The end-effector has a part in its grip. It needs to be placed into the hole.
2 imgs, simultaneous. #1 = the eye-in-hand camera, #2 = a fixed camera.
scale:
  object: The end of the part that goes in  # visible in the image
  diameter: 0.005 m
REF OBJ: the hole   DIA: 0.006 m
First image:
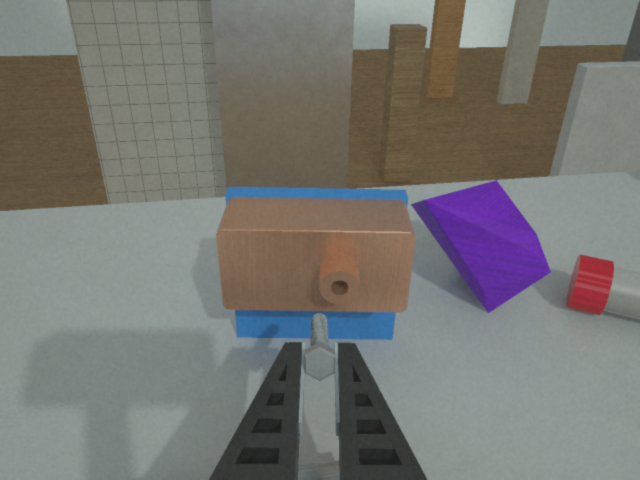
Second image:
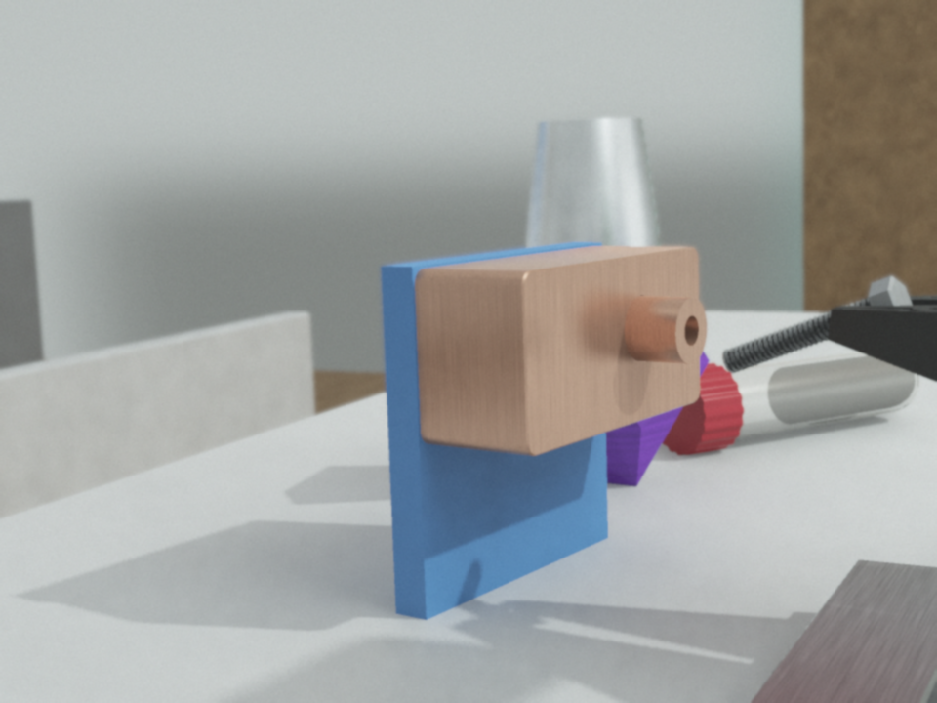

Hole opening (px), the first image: (339, 287)
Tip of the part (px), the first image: (319, 320)
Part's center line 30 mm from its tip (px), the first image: (319, 356)
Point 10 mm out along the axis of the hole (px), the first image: (340, 306)
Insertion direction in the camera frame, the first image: [0.00, -0.51, 0.86]
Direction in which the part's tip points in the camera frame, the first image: [-0.01, -0.16, 0.99]
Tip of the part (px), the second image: (728, 361)
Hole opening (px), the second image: (691, 330)
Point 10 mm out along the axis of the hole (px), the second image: (738, 333)
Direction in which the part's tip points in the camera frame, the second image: [-0.74, 0.31, 0.60]
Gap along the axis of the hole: 11 mm
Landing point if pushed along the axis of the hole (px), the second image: (676, 358)
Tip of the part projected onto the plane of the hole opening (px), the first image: (319, 298)

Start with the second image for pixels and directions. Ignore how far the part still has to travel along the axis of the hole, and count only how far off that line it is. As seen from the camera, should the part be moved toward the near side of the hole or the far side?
far

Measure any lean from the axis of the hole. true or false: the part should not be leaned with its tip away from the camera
true

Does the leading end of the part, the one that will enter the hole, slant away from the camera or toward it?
away

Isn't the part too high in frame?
No
